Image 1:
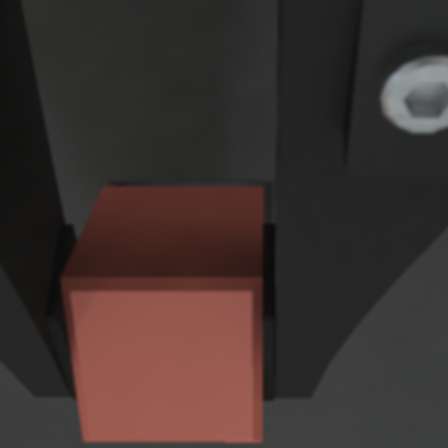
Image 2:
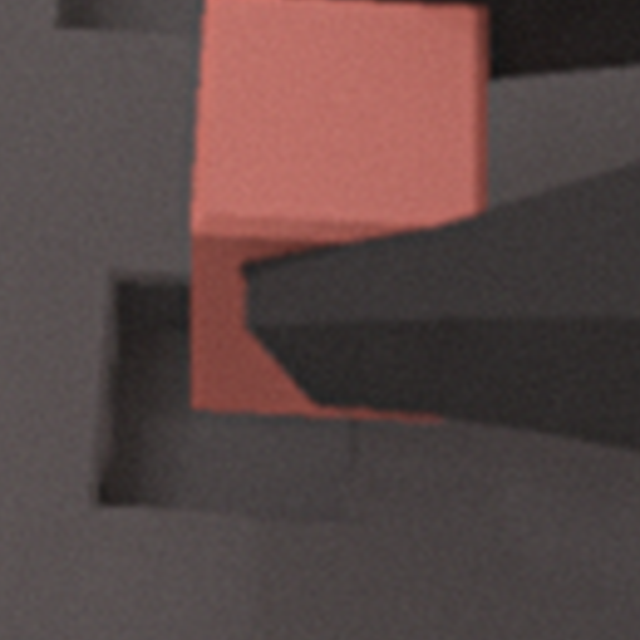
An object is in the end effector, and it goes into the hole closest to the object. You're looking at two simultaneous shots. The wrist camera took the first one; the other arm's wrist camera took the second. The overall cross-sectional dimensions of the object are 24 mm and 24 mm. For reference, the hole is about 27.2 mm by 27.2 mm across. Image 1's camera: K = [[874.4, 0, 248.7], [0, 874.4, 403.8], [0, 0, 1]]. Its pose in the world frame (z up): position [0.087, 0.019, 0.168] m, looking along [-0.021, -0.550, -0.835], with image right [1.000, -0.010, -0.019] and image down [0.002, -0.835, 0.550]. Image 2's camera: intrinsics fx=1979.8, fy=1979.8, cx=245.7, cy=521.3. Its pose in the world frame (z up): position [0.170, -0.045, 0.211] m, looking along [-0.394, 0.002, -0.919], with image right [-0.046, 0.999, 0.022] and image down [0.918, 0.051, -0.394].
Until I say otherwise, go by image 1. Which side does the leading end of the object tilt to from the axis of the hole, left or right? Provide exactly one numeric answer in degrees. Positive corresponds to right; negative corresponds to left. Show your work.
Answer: Leading end at (187, 257)
30 mm back along its center line: (169, 352)
If it were straight, that would be at (169, 352)
The difference has a component of 0.0 px left
At about 7.78 px/mm, that's 0.0 / 7.78 = 0.0 mm
Its back end leans asin(0.0 / 30) = 0° that way
Answer: 0

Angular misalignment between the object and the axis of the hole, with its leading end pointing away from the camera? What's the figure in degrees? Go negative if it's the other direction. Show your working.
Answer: If it were straight, the object would be seen about 24° from end-on
It's seen about 24° from end-on
Its back end leans 24 - 24 = 0°
Answer: 0

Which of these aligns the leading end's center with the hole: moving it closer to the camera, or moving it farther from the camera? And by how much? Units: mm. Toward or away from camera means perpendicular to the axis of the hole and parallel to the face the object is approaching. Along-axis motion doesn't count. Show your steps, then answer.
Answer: Image 1: leading end at (187, 257), hole at (196, 256)
Image 2: leading end at (320, 311), hole at (233, 392)
Let g be the gap along the axis, d the offset away from image 1's camera, and s the offset to the right in image 1
s ≈ -1.5 mm
In image 1 it looks 0.4 mm out along the axis: 0.41 g + 0.91 d + 0.01 s = 0.4
In image 2 it looks 8.3 mm across the axis (right is positive): -0.97 d - 0.22 s = 8.3
Solving: g = 19.2 mm, d = -8.2 mm
Answer: farther, 8.2 mm

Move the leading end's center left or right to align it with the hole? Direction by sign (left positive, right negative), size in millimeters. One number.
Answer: -1.5
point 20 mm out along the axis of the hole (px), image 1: (187, 307)
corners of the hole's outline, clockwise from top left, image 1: (114, 184), (271, 183), (271, 323), (128, 323)
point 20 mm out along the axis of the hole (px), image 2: (236, 300)
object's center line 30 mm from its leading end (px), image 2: (340, 137)
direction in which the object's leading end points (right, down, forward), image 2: [-0.02, 0.39, 0.92]
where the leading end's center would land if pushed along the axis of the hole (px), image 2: (310, 399)
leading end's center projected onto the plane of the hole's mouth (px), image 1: (196, 213)
